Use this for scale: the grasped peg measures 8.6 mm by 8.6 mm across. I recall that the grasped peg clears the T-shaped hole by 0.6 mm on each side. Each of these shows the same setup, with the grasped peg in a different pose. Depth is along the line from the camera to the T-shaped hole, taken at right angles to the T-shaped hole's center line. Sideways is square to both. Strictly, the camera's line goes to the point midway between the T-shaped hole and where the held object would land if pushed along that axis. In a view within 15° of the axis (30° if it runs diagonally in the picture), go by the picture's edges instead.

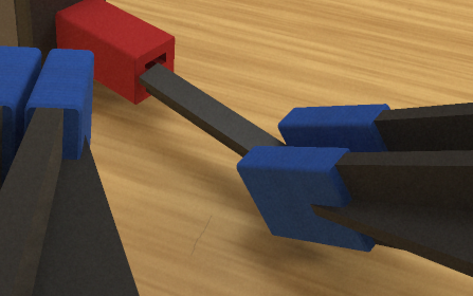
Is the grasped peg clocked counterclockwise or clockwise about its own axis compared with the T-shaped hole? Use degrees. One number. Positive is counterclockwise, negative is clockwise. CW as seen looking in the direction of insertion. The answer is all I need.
+8
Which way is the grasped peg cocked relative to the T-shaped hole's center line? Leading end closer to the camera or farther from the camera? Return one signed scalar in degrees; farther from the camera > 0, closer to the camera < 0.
-3
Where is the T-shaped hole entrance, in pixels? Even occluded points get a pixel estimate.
(155, 70)
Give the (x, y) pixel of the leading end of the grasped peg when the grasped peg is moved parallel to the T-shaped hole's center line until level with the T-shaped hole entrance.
(144, 77)

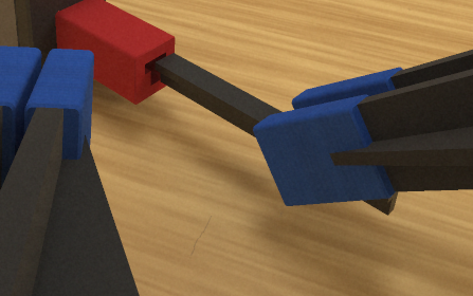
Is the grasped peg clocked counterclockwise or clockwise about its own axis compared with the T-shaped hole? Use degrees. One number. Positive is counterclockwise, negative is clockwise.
-2
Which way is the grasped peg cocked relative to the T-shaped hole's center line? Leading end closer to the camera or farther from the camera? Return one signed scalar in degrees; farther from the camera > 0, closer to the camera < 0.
+1
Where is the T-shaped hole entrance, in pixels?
(155, 70)
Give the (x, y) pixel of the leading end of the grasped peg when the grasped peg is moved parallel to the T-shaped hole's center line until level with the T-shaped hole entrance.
(161, 67)

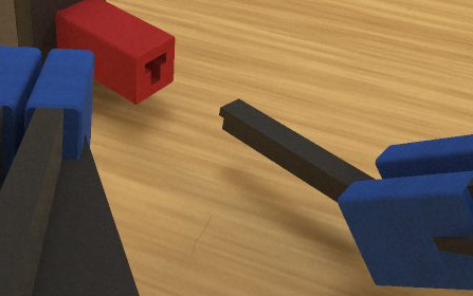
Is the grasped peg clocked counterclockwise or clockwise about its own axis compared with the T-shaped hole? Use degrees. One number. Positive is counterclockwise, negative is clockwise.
-8
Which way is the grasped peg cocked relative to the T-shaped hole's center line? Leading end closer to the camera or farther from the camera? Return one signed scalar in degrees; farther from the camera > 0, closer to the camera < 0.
+2
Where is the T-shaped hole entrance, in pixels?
(155, 70)
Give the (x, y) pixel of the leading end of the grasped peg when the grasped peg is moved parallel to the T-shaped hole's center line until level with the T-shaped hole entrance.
(155, 74)

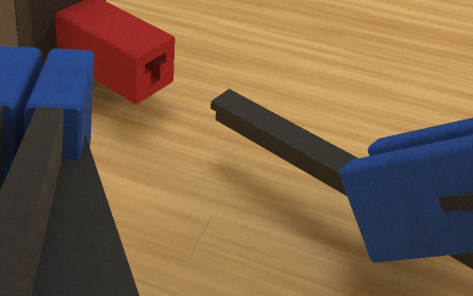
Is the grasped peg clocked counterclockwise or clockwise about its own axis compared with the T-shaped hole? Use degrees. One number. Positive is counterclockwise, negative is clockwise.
0
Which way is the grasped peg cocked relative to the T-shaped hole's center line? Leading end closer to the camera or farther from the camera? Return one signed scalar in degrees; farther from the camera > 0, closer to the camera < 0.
0
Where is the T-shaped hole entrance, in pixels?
(155, 70)
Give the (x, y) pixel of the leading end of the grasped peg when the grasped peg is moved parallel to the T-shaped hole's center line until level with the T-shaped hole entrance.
(156, 70)

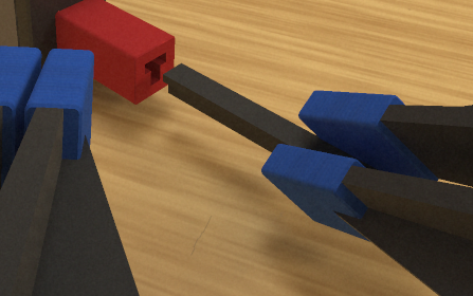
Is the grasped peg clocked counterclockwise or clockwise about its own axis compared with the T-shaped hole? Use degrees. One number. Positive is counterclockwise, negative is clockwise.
0
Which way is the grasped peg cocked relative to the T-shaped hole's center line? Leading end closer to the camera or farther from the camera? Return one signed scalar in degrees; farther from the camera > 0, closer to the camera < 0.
0
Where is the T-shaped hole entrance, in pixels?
(155, 70)
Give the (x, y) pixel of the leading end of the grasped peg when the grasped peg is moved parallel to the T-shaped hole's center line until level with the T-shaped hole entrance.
(155, 70)

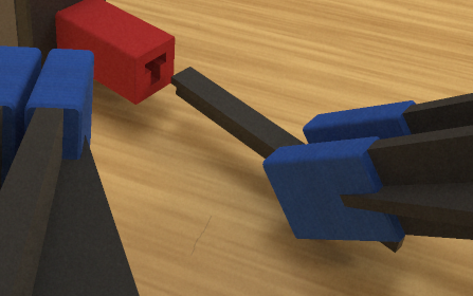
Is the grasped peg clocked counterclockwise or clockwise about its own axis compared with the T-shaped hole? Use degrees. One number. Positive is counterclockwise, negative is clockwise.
0
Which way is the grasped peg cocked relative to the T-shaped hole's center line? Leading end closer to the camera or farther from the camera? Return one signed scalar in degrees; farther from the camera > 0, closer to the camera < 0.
+1
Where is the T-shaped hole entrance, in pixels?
(155, 70)
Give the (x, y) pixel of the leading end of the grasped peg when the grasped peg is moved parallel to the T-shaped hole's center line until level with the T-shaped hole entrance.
(165, 73)

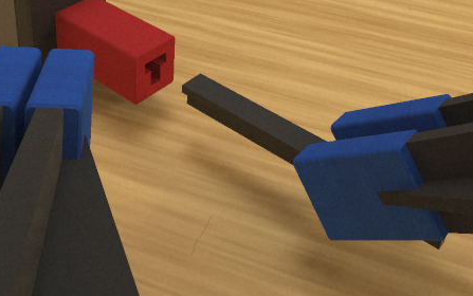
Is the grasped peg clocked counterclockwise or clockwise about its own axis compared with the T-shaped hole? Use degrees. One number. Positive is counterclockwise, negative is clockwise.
0
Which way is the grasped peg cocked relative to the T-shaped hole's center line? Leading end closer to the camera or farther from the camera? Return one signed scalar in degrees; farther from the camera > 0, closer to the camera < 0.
0
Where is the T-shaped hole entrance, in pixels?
(155, 70)
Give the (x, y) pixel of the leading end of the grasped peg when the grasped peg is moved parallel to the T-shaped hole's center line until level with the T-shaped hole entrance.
(155, 70)

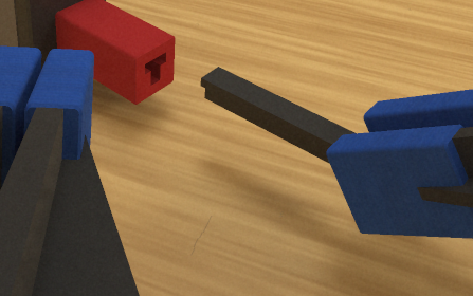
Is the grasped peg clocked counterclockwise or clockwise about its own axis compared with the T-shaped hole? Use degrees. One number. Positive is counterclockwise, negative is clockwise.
-2
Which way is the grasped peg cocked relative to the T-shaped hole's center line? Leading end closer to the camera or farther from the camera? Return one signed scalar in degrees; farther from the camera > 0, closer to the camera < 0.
-2
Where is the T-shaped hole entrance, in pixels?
(155, 70)
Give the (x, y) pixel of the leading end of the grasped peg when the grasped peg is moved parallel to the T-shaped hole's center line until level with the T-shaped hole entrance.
(156, 55)
